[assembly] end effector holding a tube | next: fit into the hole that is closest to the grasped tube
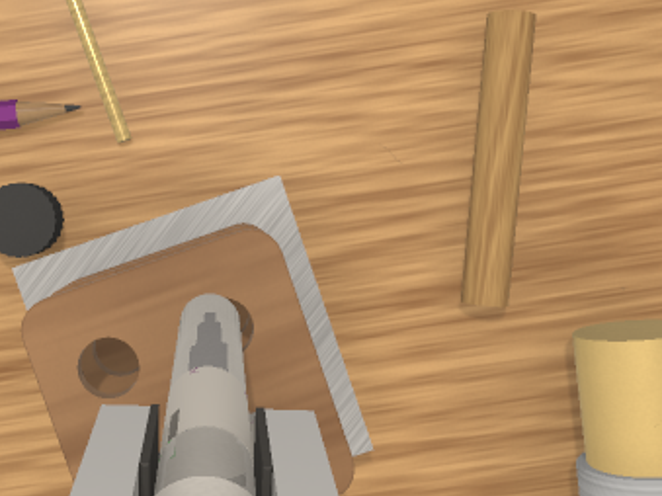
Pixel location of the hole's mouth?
[222, 328]
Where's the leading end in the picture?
[209, 321]
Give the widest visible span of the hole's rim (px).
62 px
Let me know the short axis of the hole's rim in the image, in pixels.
61 px
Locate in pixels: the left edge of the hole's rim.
[191, 328]
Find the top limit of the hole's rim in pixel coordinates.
[222, 297]
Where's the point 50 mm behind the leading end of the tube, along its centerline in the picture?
[207, 410]
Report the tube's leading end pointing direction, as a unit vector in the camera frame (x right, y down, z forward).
[0.01, -0.18, 0.98]
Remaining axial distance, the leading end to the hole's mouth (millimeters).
Can't tell exactly from nearly end-on: probably 0 to 15 mm. A side view would settle it.
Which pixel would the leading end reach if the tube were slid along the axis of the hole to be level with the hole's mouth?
[210, 318]
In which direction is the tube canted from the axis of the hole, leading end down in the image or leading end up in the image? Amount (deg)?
Up, 7°
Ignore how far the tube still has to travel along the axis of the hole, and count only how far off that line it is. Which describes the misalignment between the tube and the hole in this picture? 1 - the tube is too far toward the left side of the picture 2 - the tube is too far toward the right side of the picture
1
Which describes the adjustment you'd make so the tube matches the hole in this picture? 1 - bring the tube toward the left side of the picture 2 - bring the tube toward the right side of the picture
2
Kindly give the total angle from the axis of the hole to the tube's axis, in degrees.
7°
